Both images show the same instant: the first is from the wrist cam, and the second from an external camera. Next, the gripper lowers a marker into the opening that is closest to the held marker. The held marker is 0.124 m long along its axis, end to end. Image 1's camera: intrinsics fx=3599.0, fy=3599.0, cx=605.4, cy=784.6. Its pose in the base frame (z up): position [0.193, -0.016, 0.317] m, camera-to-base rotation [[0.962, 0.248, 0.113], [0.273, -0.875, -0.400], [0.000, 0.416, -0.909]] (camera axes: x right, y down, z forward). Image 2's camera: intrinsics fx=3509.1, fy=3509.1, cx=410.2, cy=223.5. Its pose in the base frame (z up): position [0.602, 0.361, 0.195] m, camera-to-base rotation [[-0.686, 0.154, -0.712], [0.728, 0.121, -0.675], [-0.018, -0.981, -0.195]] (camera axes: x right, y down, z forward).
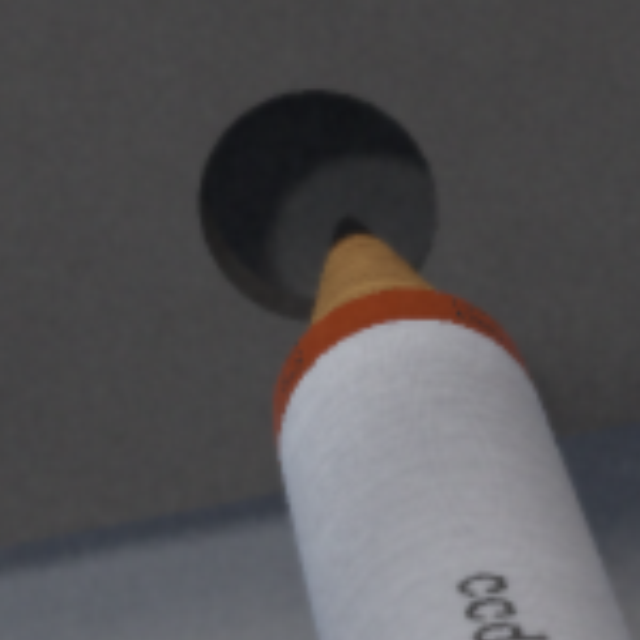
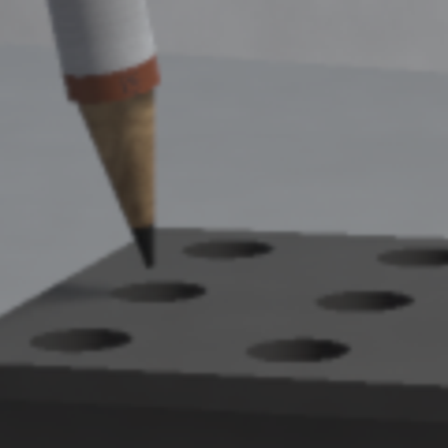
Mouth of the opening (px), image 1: x=318, y=208
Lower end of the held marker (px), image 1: x=348, y=226
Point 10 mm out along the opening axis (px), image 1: x=307, y=247
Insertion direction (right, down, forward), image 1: [0.00, -0.42, 0.91]
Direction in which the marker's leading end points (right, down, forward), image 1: [-0.17, -0.49, 0.86]
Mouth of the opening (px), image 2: x=158, y=292
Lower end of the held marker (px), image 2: x=150, y=266
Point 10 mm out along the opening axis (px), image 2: x=156, y=236
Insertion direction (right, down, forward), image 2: [0.02, 0.98, 0.19]
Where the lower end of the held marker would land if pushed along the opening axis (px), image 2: x=151, y=295
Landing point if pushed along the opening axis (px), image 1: x=352, y=207
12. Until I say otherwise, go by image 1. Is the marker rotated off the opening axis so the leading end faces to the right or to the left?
Left
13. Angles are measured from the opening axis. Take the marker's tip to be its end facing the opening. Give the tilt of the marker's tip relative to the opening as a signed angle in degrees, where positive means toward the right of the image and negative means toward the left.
-11°
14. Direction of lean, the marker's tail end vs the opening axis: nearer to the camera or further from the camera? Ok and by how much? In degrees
2° further
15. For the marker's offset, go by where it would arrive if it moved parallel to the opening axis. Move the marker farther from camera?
Yes
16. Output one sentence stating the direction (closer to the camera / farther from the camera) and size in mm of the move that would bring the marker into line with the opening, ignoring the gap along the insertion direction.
Move it 0.7 mm farther from the camera.
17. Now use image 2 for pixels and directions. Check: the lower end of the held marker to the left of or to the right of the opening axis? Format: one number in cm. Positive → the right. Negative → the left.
-0.13
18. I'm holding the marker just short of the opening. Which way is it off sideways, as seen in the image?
Left.
